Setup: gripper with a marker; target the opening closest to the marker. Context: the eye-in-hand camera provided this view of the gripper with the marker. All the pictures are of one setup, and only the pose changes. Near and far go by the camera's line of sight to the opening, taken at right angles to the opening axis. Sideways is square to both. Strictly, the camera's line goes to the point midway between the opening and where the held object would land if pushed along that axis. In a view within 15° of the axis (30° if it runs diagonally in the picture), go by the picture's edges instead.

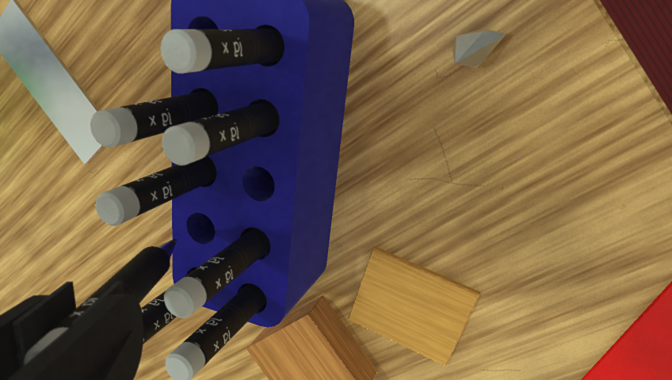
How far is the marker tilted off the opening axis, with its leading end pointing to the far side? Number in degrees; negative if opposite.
20.6
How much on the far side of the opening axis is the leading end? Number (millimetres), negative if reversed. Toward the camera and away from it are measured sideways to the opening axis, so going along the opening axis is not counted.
-0.7
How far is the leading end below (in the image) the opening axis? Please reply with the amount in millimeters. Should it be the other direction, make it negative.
-1.2

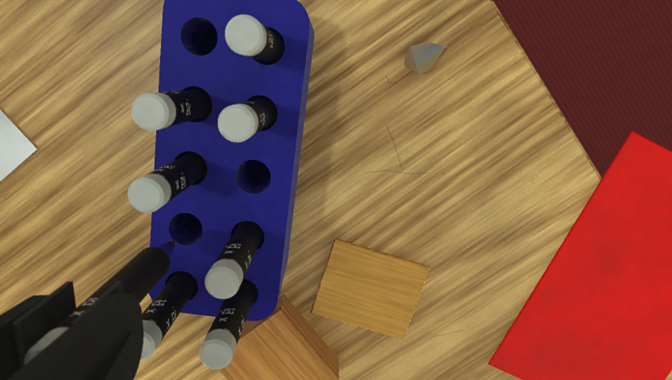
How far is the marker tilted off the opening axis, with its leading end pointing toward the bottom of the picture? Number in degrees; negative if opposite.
0.2
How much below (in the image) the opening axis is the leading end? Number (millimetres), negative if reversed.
0.6
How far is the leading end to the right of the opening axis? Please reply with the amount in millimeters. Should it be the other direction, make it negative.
-0.2

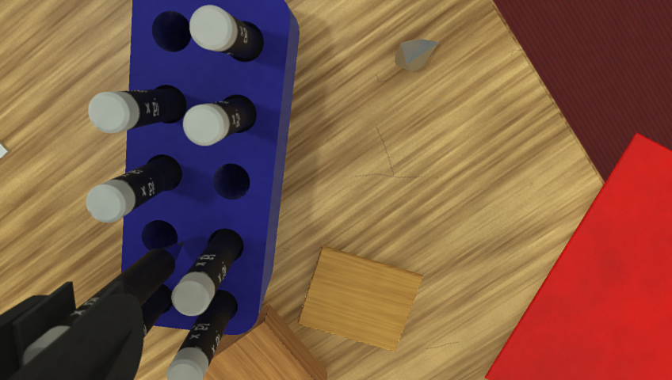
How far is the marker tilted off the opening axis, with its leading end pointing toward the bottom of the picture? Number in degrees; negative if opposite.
1.0
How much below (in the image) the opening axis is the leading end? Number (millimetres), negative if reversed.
2.2
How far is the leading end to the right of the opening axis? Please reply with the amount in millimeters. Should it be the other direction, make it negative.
8.9

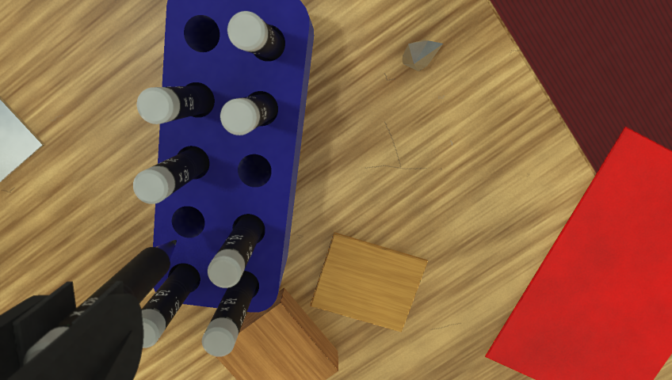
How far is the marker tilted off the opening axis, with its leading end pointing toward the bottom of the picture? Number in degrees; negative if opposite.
0.2
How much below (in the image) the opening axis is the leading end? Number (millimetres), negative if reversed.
2.2
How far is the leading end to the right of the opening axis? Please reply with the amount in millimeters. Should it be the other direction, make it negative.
0.3

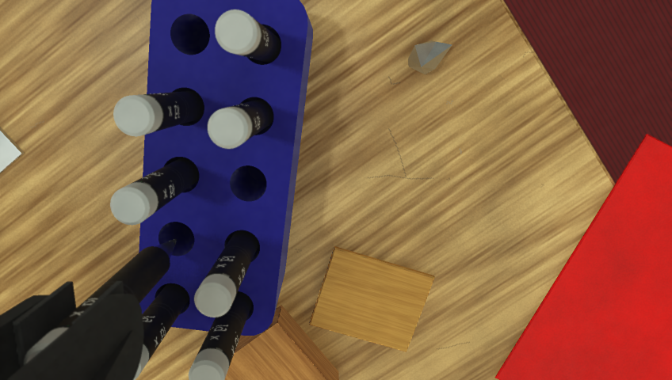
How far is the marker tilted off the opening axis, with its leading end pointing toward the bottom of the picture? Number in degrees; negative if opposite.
0.0
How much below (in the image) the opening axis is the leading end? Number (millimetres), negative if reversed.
0.0
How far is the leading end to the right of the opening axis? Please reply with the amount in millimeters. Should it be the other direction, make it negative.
0.0

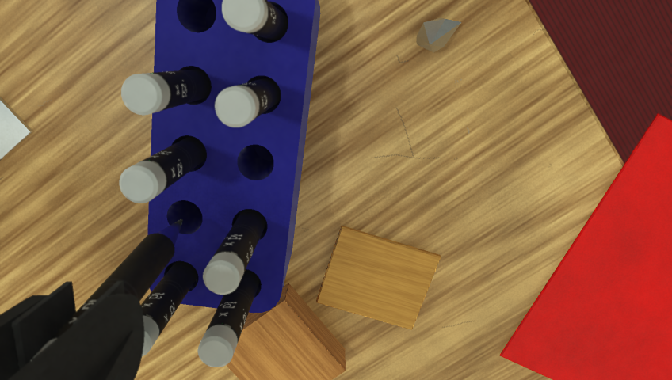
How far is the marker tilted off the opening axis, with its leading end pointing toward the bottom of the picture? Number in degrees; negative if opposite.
-4.9
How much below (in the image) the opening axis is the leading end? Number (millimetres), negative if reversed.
-0.6
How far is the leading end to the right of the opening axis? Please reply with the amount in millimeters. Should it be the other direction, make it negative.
0.5

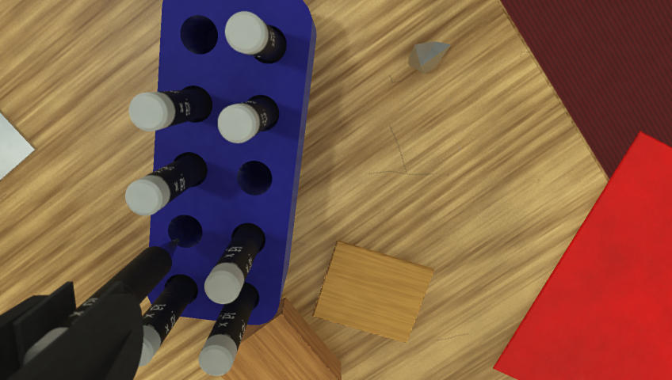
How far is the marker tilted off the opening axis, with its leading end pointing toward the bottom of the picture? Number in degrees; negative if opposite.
0.0
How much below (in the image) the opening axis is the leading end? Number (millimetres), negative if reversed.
0.5
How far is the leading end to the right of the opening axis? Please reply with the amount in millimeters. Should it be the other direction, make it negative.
-0.1

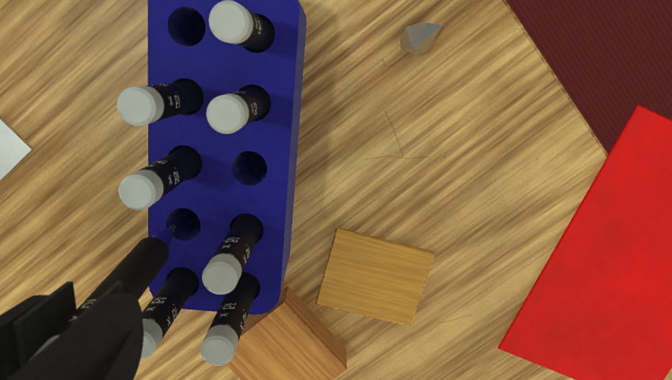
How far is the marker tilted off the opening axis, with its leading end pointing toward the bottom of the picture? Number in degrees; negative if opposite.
-3.8
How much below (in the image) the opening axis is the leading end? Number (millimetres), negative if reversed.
-3.0
